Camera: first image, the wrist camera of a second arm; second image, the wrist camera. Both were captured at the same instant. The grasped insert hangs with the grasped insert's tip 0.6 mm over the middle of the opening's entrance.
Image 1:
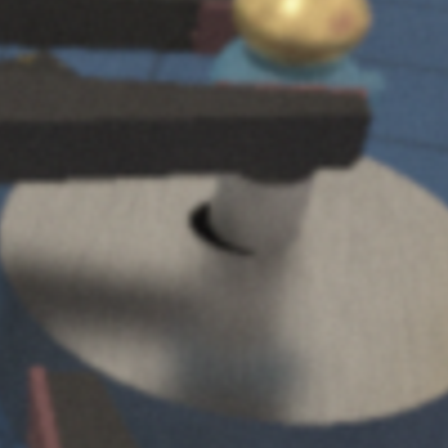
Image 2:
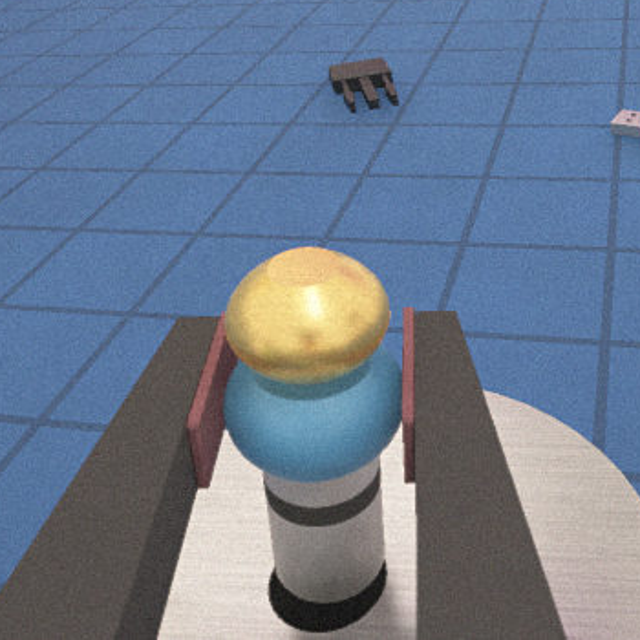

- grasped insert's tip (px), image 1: (254, 224)
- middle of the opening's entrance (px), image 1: (236, 225)
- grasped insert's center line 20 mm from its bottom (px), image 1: (274, 132)
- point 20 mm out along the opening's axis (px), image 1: (254, 129)
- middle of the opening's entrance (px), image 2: (327, 578)
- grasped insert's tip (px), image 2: (330, 557)
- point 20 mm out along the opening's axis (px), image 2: (307, 472)
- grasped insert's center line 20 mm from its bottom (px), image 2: (320, 451)
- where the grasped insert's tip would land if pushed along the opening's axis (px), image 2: (330, 560)
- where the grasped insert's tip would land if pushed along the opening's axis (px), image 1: (254, 227)
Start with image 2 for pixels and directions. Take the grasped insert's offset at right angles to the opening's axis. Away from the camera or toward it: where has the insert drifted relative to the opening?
Away from it
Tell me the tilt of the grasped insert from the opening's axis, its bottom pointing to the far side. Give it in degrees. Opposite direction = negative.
+1
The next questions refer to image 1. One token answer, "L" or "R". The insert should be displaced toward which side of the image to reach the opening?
L
